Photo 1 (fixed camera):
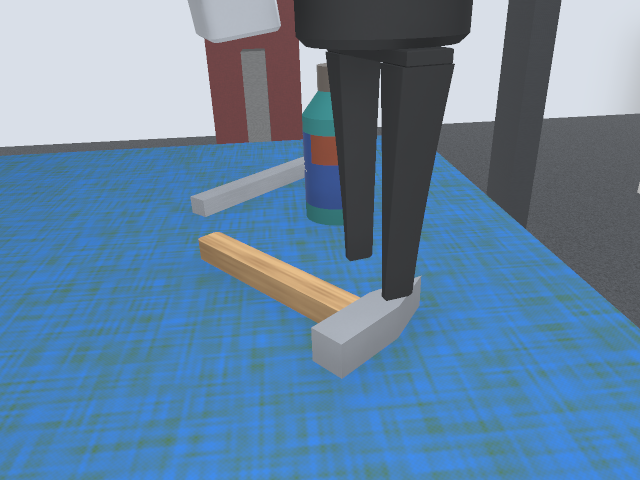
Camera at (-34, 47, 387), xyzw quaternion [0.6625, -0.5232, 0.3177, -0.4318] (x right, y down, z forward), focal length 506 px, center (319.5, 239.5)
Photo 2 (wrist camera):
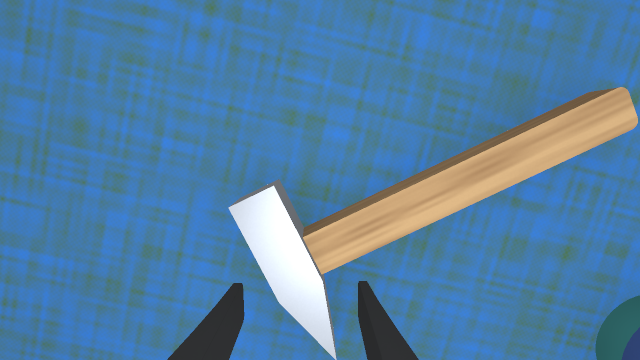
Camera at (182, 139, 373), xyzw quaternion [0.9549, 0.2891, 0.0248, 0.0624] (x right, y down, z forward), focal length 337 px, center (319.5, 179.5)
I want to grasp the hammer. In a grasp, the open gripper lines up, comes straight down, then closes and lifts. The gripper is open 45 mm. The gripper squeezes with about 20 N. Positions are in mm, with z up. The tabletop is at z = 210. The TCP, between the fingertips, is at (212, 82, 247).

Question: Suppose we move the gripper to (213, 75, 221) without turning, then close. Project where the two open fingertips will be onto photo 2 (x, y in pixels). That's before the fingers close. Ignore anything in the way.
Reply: (248, 286) and (343, 285)

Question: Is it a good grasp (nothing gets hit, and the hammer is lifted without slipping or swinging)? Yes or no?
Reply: Yes

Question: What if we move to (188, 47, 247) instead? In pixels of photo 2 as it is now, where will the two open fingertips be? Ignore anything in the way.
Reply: (145, 337) and (258, 335)

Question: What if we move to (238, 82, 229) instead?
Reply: (300, 309) and (399, 308)

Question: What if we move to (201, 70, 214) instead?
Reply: (225, 274) and (317, 272)
